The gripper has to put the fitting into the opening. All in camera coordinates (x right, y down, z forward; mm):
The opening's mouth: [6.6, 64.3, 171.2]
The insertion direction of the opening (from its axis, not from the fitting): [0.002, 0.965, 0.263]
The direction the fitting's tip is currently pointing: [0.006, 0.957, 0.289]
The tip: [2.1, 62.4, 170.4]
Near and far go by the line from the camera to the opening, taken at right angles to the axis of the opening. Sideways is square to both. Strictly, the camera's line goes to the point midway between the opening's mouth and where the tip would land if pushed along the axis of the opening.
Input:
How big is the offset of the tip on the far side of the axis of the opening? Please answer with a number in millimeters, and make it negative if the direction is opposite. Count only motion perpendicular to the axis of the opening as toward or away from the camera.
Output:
-0.4
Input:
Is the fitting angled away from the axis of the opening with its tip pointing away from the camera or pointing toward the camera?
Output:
Away
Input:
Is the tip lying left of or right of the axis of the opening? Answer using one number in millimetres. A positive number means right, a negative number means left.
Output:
-4.5
